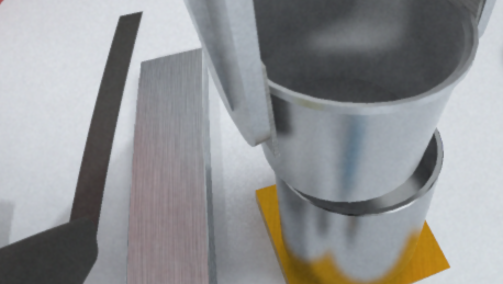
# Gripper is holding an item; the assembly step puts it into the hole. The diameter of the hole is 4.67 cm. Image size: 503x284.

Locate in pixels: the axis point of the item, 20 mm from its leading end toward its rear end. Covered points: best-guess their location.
(347, 79)
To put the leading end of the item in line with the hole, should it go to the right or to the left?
right
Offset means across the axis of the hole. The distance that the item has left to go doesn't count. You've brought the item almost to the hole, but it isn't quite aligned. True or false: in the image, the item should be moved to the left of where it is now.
False
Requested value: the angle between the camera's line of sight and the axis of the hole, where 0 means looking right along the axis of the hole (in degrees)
40°
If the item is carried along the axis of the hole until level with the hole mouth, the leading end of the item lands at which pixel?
(341, 160)
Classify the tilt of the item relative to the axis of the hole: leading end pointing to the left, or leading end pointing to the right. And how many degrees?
left, 1°
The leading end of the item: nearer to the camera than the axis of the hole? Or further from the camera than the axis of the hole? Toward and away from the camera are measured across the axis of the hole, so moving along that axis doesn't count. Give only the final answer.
nearer
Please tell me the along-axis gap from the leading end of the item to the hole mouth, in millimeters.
11.7 mm
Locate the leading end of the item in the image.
(342, 133)
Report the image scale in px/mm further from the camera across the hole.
2.6
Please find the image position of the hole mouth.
(358, 142)
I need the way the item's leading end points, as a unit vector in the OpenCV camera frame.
[-0.01, 0.57, 0.82]
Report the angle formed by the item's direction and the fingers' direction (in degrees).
6°
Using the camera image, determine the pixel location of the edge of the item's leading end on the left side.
(262, 126)
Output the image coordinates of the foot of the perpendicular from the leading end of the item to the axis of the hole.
(361, 115)
